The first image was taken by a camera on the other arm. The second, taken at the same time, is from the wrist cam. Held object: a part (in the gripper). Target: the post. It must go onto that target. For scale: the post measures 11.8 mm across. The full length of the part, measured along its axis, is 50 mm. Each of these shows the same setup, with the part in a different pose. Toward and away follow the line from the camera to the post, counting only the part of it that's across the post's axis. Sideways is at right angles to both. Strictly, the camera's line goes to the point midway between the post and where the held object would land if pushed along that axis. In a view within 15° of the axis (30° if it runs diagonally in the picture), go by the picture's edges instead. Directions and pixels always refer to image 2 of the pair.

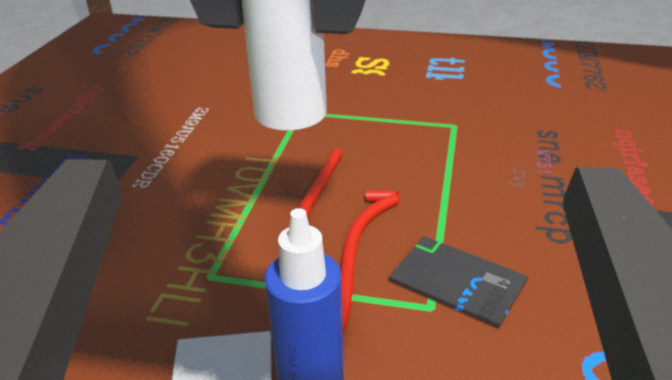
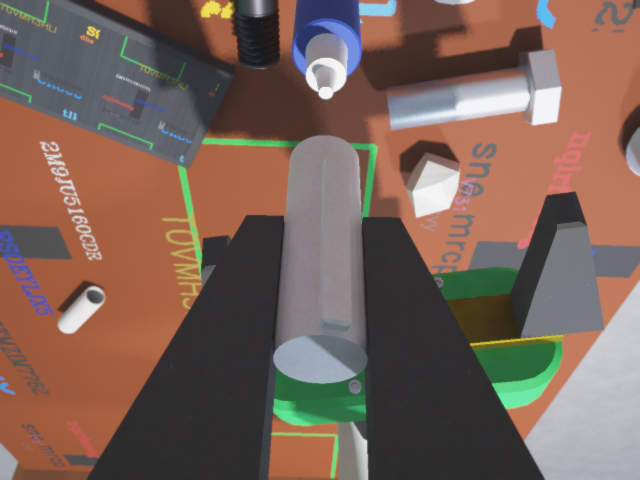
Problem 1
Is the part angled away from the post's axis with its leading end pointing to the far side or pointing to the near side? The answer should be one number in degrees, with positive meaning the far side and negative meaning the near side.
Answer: 0
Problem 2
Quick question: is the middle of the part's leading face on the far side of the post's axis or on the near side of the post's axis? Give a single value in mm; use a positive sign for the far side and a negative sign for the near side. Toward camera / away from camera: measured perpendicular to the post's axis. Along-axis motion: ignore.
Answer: 0
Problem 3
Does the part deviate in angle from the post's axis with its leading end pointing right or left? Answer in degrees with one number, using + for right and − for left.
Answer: 0

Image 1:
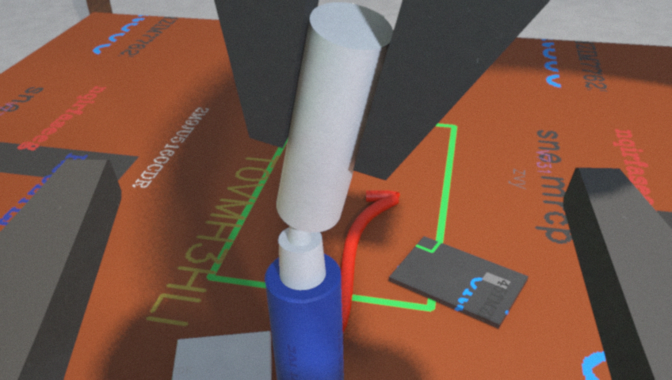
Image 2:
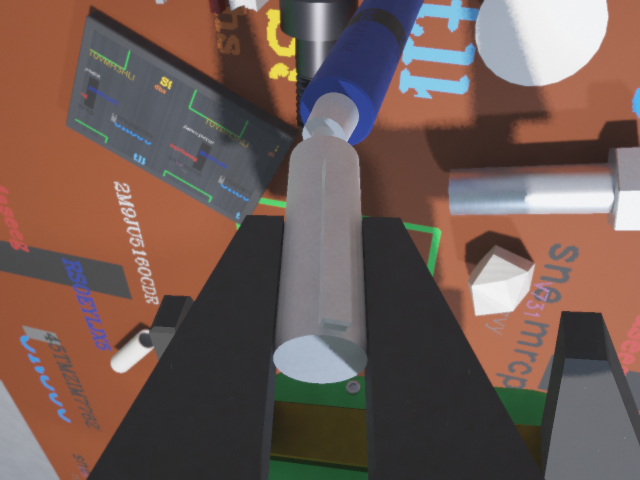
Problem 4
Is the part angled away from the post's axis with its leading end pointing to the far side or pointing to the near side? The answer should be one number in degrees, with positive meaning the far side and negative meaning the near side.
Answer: -2
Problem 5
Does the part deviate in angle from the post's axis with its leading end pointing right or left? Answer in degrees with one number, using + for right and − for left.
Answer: -16

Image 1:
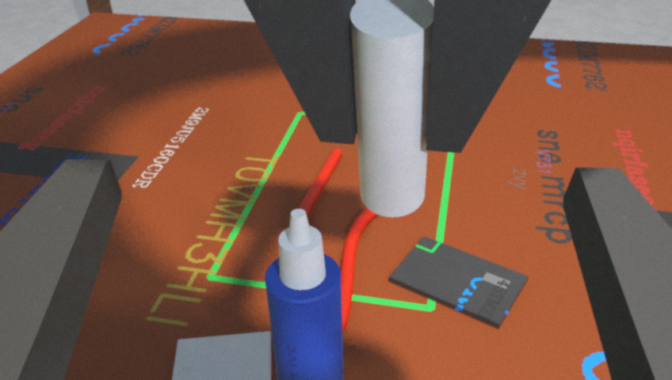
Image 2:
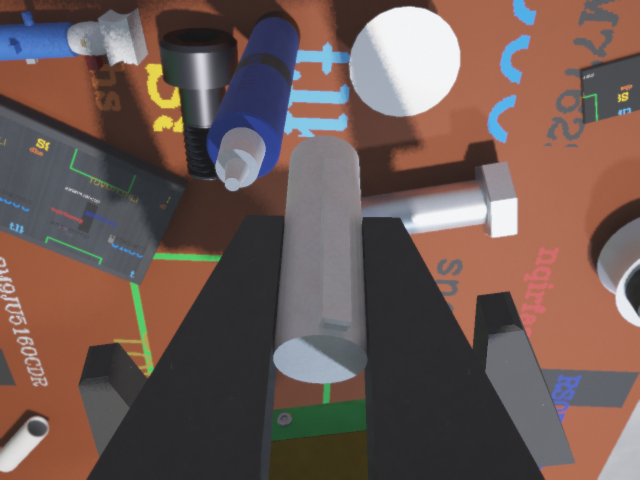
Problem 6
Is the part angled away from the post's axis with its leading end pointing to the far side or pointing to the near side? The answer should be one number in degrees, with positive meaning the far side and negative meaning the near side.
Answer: -13
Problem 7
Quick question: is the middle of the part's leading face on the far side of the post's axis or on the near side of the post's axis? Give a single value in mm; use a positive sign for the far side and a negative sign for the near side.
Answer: -12
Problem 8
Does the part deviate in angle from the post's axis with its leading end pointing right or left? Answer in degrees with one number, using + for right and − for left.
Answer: -2

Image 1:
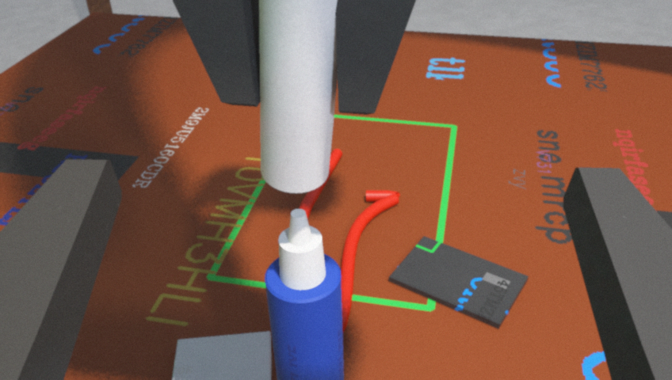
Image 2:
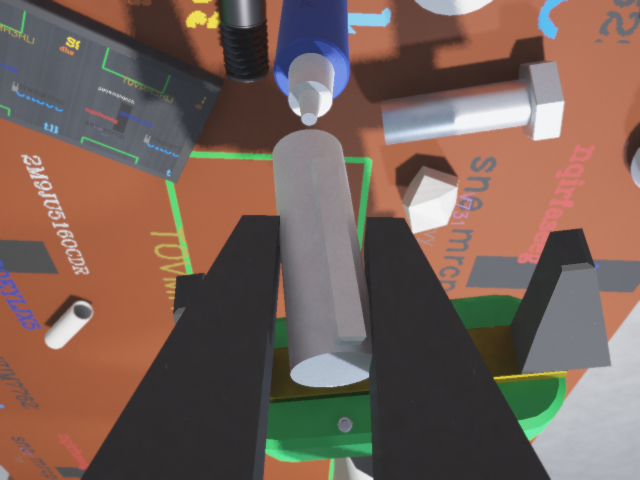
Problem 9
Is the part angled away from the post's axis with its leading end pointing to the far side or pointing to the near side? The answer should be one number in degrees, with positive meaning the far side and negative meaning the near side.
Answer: -7
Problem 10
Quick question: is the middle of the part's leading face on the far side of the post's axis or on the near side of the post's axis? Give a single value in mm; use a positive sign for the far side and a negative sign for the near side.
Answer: 0
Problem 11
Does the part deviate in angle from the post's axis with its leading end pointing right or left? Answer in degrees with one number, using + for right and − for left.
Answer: -8

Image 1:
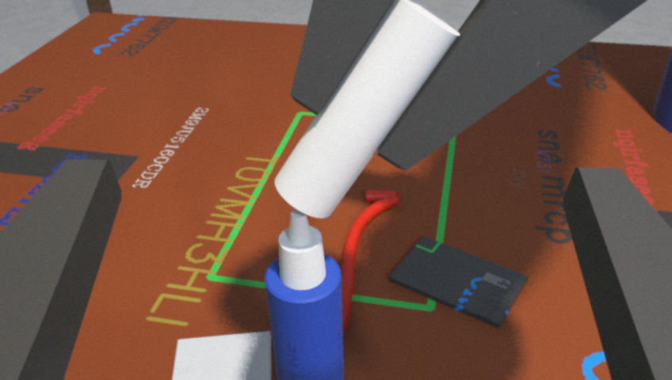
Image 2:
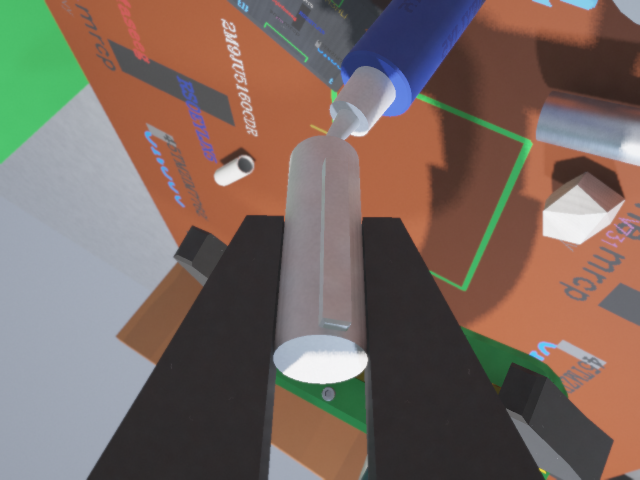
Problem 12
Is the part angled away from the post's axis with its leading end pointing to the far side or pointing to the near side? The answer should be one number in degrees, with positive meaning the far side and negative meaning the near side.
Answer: 26
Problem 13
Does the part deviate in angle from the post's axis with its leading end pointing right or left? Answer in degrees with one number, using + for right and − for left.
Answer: -22

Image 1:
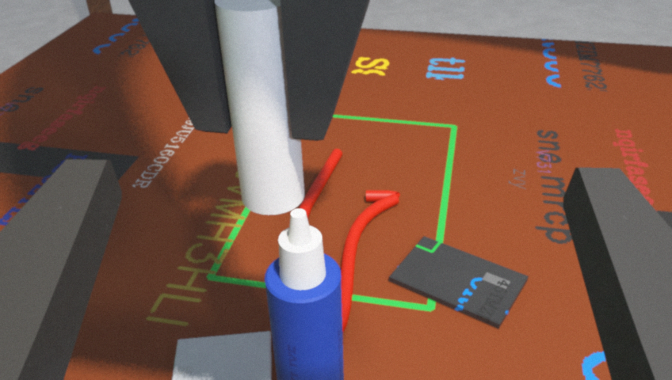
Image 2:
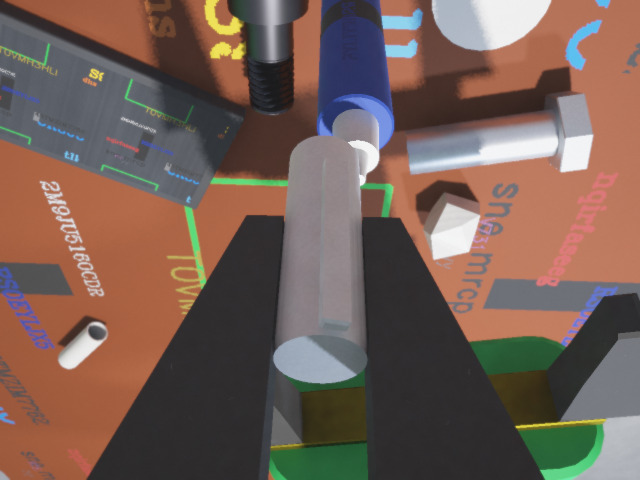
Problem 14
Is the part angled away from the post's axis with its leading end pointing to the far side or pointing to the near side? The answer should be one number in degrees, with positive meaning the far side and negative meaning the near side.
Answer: 0
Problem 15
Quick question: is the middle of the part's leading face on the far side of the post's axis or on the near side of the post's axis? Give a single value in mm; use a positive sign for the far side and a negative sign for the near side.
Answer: -6
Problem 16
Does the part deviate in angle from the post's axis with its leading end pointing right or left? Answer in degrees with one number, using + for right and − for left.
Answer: 0
